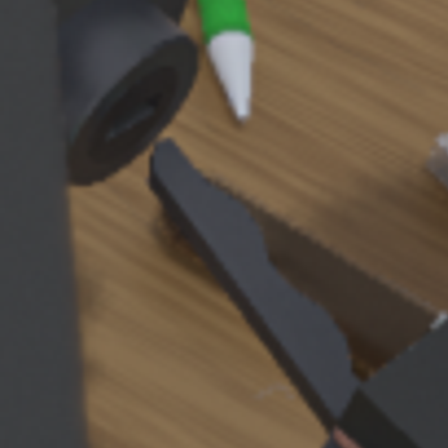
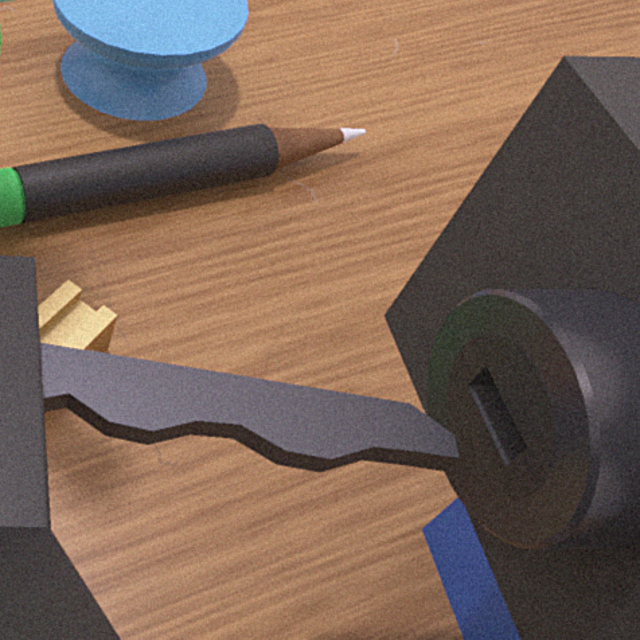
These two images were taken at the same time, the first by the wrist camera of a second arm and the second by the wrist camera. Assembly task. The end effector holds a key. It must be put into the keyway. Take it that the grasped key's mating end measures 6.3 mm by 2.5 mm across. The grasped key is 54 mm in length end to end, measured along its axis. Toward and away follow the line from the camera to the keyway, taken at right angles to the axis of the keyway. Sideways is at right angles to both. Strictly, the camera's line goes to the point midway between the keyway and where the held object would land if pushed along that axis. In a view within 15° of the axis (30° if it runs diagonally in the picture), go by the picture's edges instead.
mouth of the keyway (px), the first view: (134, 115)
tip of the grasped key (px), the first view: (160, 147)
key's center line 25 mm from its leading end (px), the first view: (308, 345)
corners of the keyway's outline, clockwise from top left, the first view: (113, 119), (161, 90), (154, 111), (106, 140)
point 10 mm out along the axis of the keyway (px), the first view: (206, 181)
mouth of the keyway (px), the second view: (496, 414)
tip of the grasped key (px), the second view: (449, 453)
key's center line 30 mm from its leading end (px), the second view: (66, 388)
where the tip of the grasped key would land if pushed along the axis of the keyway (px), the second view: (486, 453)
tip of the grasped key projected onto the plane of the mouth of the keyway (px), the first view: (139, 128)
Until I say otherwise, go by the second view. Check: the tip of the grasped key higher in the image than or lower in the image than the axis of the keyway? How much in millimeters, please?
lower, 2.8 mm
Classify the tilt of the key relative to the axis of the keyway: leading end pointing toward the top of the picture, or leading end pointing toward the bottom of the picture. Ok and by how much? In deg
down, 10 degrees
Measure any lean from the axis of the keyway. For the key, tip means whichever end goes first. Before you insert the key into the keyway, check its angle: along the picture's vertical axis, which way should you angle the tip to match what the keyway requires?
Up
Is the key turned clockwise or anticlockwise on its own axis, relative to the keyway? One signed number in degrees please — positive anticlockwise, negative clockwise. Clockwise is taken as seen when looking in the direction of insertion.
-1
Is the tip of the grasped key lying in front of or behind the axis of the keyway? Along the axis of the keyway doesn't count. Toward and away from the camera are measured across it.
behind
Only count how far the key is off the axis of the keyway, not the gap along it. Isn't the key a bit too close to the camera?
No
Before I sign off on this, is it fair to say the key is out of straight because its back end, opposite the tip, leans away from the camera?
Yes
